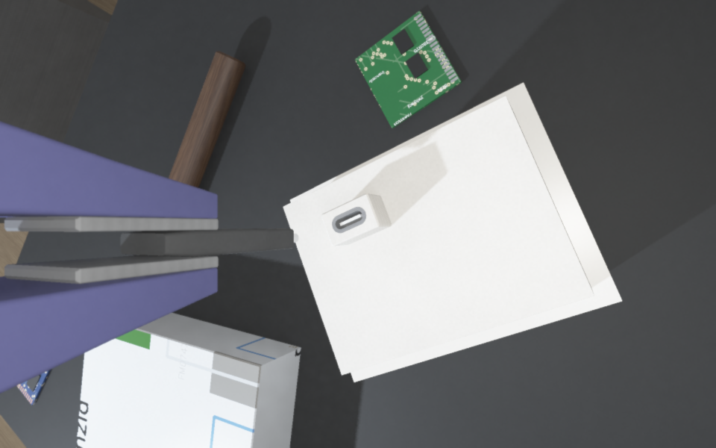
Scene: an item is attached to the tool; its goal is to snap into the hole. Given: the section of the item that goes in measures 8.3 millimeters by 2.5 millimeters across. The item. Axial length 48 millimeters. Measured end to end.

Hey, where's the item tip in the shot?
(286, 237)

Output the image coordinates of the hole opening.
(348, 220)

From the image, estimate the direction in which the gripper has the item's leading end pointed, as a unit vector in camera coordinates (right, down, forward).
[0.40, 0.00, 0.92]

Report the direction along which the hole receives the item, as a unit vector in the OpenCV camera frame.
[0.40, 0.00, 0.92]

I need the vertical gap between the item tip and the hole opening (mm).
7.8 mm

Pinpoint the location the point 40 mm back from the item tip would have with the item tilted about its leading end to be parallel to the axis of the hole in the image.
(174, 242)

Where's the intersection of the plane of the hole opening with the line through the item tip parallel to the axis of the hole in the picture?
(301, 236)

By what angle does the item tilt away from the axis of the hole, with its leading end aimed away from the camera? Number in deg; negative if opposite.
0

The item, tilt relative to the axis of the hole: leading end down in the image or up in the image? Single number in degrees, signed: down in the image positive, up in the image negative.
0

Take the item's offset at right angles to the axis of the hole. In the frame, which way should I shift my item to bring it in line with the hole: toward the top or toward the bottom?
top

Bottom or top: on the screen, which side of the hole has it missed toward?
bottom

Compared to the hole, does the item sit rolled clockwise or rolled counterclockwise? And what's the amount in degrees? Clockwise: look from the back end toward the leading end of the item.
clockwise, 22 degrees

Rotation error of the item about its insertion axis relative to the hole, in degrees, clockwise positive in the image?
+22

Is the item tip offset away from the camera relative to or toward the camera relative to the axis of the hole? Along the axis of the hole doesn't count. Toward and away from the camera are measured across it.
away

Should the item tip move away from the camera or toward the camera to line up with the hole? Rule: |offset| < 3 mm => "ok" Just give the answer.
toward
